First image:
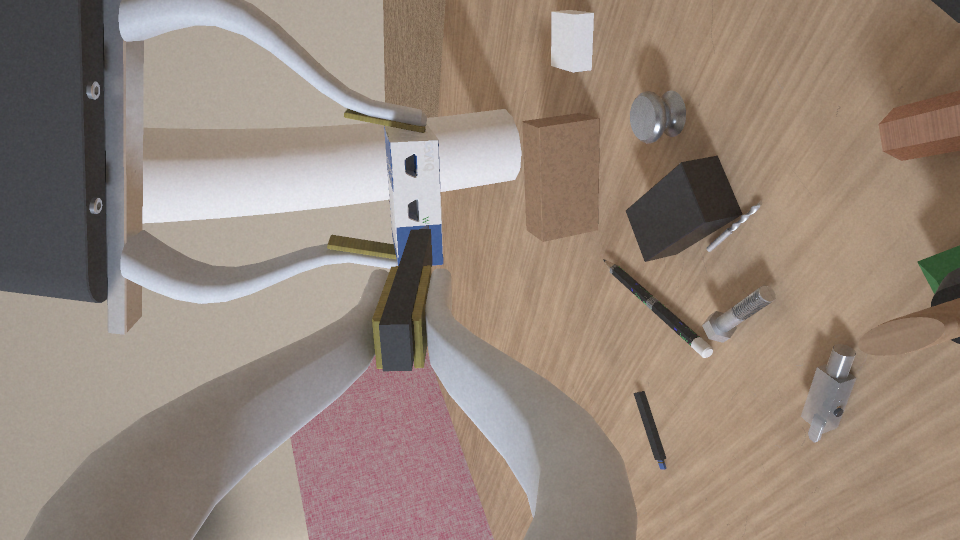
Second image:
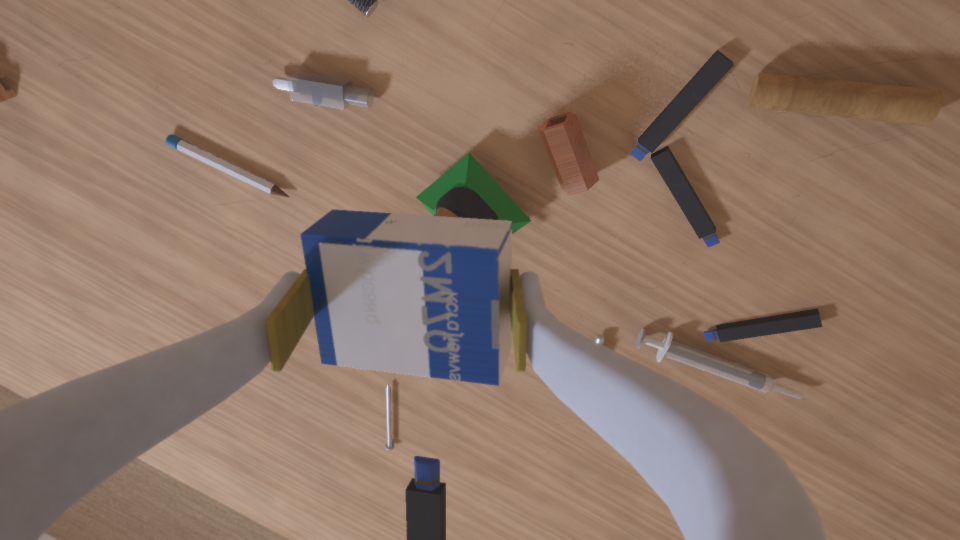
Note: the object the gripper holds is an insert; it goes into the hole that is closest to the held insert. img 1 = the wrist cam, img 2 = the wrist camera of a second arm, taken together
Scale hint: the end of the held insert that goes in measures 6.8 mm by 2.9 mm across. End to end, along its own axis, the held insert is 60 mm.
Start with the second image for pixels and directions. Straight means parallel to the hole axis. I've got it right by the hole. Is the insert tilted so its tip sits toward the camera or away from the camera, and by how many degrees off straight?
Tip away from the camera, 11°
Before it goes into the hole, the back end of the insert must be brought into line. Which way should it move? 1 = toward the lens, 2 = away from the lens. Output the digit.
2
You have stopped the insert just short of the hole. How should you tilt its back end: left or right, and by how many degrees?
Right, 3°
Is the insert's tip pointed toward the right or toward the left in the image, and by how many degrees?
Toward the right, 3°
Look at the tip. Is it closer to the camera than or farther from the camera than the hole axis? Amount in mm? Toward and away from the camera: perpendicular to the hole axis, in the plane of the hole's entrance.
Closer, 0.6 mm
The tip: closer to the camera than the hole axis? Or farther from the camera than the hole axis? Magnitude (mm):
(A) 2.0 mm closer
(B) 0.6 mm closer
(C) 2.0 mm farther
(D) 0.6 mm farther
B
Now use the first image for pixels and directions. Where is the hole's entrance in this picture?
(413, 210)
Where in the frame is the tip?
(424, 236)
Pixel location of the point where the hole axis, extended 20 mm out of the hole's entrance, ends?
(420, 230)
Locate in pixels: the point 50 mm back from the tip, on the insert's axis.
(402, 321)
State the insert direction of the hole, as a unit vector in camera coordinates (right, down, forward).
[-0.20, -0.38, 0.90]
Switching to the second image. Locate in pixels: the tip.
(425, 460)
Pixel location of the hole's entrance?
(410, 359)
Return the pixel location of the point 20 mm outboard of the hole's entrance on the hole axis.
(416, 427)
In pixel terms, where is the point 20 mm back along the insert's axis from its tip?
(426, 528)
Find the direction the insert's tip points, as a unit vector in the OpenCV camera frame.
[0.01, -0.97, -0.26]
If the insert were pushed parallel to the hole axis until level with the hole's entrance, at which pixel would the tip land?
(417, 360)
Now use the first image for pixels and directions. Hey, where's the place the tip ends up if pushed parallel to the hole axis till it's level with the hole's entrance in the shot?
(413, 205)
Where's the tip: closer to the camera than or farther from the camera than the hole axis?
Closer
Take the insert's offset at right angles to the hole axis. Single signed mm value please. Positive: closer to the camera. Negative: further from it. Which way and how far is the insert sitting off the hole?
1.7
